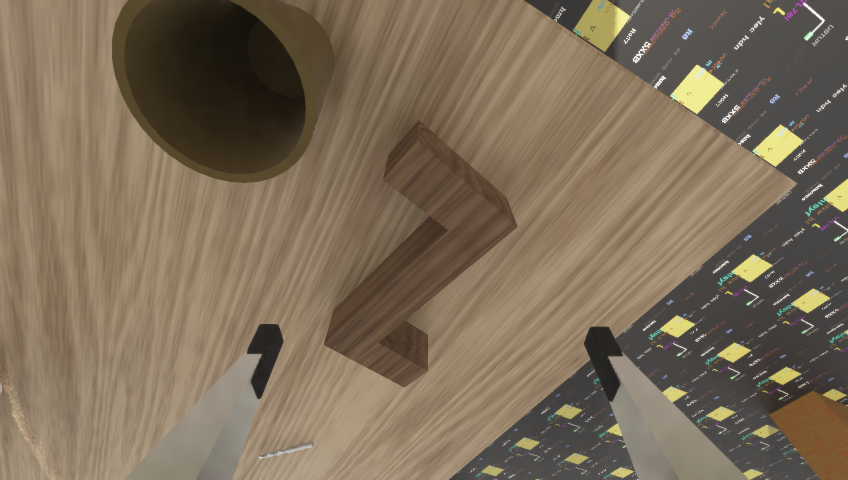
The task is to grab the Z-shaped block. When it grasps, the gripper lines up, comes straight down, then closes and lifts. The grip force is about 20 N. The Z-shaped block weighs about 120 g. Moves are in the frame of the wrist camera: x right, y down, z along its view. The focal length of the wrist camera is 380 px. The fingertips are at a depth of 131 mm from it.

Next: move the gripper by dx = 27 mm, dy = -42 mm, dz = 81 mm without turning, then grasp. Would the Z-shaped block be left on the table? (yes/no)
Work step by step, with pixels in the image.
Open fingertips: (384, 222) and (572, 224)
Their height above the table: 24 mm
Way in: clear.
The fingers overlap it by 10 mm from their tips.
Width at the pads: 40 mm
Once gripped, the pads press on it about 20° from head-on.
Weight: about 120 g
Center of mass: (410, 274), 57 mm horizontally from the middle of where it's gripped
The pads can hold that.
Answer: no
